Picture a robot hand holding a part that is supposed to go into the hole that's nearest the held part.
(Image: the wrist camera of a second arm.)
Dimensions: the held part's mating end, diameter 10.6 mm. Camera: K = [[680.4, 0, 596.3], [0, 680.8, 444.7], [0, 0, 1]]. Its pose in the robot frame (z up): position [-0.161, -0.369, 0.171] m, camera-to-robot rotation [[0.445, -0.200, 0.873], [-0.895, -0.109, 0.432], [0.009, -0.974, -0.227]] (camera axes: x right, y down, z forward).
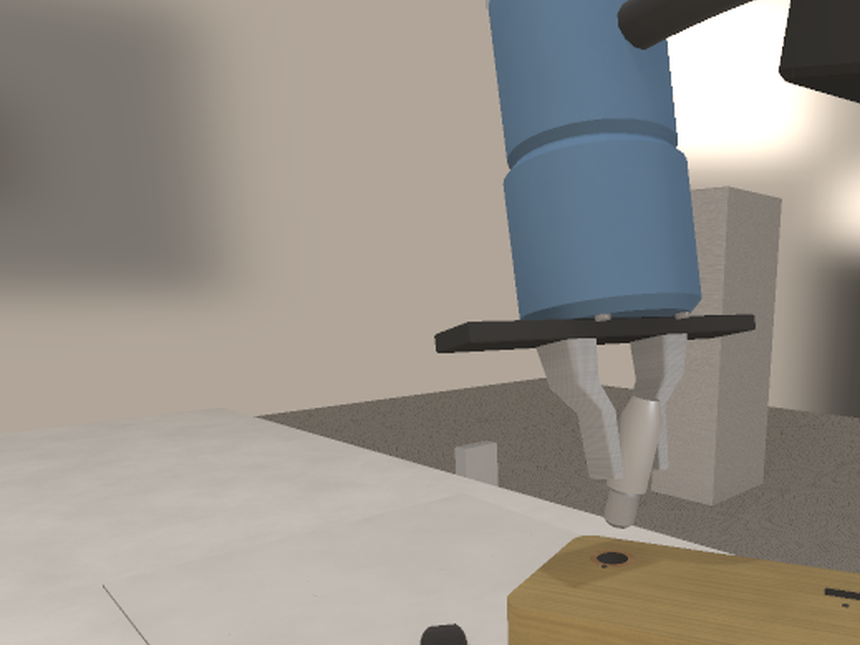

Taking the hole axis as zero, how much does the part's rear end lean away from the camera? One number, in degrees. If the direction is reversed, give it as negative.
-0.6

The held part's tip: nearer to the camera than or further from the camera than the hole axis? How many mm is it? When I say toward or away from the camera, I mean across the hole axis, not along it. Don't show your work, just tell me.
3.3 mm further

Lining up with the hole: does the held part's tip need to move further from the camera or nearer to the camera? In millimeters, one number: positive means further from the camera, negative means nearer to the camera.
-3.3

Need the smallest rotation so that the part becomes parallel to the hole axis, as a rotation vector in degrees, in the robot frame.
[-10, -4, 0]

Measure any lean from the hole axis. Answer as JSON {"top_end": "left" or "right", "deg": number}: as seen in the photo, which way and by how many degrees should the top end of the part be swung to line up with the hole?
{"top_end": "left", "deg": 11.2}

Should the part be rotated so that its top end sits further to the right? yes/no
no

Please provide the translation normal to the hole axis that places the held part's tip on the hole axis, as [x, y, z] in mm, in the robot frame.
[-3.7, 0.1, 0.0]
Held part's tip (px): [617, 524]
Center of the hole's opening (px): [612, 558]
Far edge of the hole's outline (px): [612, 552]
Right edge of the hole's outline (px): [628, 558]
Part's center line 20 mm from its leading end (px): [629, 470]
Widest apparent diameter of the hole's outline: 31 px
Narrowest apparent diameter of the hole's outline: 12 px
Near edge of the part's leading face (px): [617, 528]
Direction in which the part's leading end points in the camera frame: [-0.20, 0.95, 0.24]
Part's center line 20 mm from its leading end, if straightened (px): [618, 469]
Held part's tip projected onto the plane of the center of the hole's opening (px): [617, 554]
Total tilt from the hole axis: 11.2 degrees
